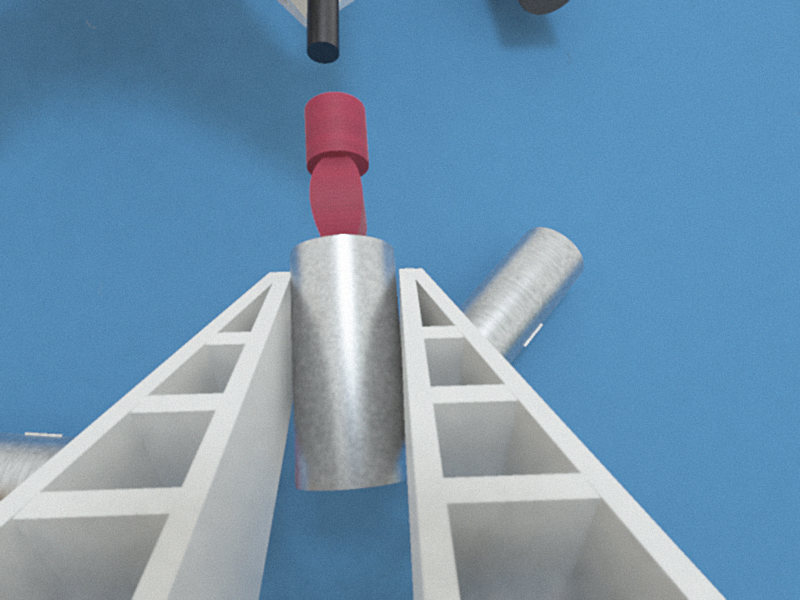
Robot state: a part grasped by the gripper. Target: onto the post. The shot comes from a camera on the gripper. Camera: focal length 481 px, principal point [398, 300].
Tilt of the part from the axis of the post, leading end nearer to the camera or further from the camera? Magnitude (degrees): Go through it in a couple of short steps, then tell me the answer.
If it were straight, the part would be seen about 58° from end-on
It's seen about 54° from end-on
Its rear end leans 58 - 54 = 4° nearer to the camera, so its leading end points further from the camera
Final answer: 4° further
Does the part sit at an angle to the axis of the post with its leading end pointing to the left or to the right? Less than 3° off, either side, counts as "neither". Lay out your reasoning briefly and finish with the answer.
Leading end at [335, 110]
50 mm back along its center line: [350, 401]
If it were straight, that would be at [337, 402]
The difference has a component of 12.2 px to the right
At about 6.56 px/mm, that's 12.2 / 6.56 = 1.9 mm
Its rear end leans asin(1.9 / 50) = 2° that way, so its leading end points to the left
Final answer: neither
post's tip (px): [323, 52]
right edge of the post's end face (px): [339, 54]
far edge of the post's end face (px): [323, 63]
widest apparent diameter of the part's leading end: 61 px
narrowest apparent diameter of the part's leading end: 38 px
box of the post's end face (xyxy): [306, 41, 339, 63]
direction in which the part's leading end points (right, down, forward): [-0.08, -0.97, 0.24]
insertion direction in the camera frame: [-0.03, -0.98, 0.18]
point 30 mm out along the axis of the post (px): [323, 211]
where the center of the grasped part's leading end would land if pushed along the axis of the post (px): [334, 51]
